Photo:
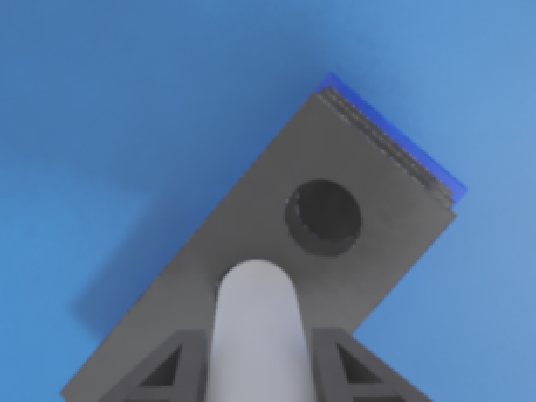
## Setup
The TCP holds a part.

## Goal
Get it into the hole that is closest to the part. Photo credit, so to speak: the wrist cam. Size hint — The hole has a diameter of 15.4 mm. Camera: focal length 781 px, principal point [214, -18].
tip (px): [257, 300]
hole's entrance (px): [251, 301]
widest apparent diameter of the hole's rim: 81 px
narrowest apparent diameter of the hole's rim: 73 px
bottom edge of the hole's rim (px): [251, 340]
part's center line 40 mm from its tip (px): [260, 380]
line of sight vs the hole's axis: 21°
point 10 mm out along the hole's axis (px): [239, 317]
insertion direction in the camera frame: [0.27, 0.08, 0.96]
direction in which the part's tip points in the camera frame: [0.04, 0.11, 0.99]
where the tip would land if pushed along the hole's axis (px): [260, 296]
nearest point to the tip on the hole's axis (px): [248, 305]

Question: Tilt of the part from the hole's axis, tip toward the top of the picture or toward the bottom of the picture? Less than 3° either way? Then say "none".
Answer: none

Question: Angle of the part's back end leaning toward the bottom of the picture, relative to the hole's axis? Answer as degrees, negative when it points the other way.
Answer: -1

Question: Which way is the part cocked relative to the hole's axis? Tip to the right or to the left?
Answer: left

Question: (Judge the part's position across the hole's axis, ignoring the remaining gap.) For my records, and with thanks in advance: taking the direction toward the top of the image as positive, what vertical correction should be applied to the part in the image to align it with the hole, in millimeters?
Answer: -1 mm

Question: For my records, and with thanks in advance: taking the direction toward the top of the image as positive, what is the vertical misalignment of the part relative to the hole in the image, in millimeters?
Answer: +1 mm
